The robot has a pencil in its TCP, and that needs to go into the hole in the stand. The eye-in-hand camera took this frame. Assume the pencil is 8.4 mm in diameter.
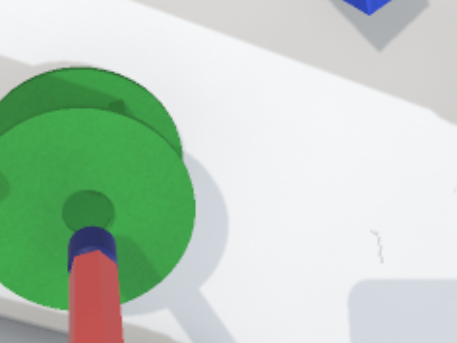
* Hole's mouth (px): [86, 214]
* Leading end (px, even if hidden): [91, 244]
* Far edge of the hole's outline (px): [87, 236]
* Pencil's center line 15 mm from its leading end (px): [93, 291]
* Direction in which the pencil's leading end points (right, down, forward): [0.00, -0.50, 0.87]
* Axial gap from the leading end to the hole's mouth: 9.9 mm
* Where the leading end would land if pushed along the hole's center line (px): [90, 217]
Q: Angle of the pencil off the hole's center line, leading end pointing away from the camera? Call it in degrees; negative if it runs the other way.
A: 0
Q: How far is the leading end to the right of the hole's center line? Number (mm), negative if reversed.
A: 0.8
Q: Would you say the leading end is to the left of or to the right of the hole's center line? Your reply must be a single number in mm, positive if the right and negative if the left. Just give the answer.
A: 0.8
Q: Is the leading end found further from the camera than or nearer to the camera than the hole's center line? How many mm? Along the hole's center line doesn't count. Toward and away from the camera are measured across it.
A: 0.5 mm further
